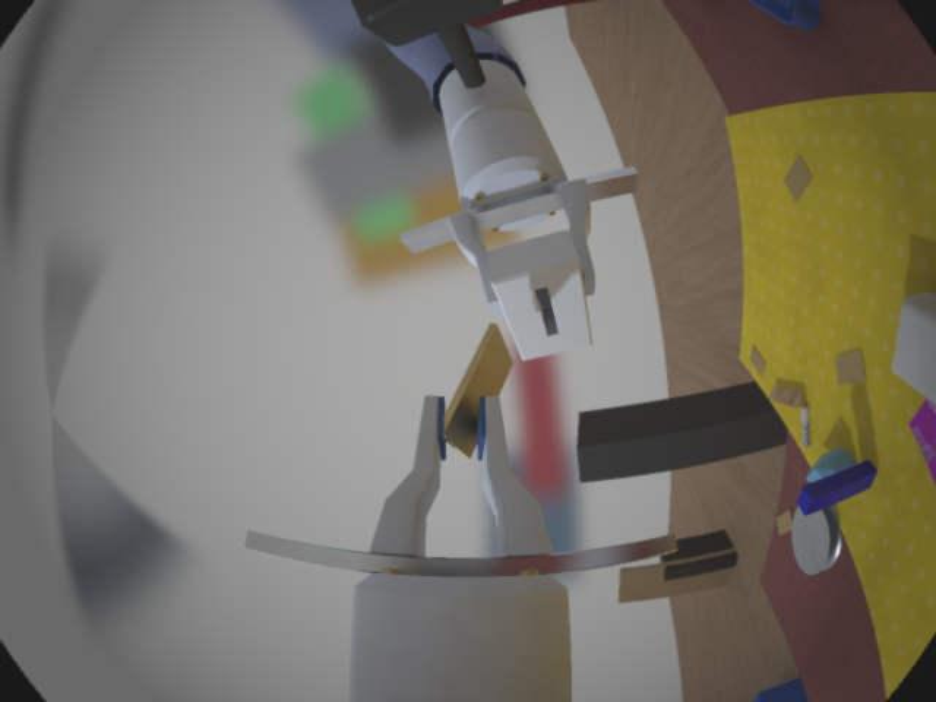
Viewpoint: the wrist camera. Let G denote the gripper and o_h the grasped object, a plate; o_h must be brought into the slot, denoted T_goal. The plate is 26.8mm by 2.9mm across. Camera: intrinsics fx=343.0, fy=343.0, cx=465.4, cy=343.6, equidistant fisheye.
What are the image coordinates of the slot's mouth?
(547, 313)
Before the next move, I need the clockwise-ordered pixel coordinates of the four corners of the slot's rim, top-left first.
(534, 290), (547, 287), (559, 333), (548, 336)
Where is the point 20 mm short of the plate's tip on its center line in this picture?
(482, 388)
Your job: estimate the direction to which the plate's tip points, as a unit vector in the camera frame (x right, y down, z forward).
[0.42, -0.81, 0.42]
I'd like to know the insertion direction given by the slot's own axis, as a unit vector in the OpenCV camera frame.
[0.00, -0.76, 0.65]
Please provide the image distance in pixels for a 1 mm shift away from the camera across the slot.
1.6
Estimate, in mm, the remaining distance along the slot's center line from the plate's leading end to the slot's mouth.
17.1 mm
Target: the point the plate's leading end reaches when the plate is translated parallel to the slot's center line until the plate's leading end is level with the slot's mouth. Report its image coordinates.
(499, 312)
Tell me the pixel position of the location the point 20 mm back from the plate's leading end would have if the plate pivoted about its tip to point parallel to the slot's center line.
(506, 387)
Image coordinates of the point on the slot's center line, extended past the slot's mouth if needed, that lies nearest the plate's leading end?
(554, 344)
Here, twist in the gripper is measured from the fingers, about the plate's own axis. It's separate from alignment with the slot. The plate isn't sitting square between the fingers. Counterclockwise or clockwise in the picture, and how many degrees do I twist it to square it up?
Clockwise, 21°
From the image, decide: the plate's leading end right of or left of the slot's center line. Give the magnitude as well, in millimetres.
20.1 mm left
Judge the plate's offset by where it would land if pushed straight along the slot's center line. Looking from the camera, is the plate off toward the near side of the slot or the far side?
Near side
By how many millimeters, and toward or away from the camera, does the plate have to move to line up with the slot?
5.0 mm away from the camera.
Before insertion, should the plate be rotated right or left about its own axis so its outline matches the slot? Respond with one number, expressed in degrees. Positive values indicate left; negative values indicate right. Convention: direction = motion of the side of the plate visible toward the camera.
3
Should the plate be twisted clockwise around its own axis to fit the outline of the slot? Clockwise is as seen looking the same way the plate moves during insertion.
no
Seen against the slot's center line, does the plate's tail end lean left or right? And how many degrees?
27 degrees left
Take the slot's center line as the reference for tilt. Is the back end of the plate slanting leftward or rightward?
It slants leftward.
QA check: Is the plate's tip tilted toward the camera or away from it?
The tip is tilted 6° toward the camera.
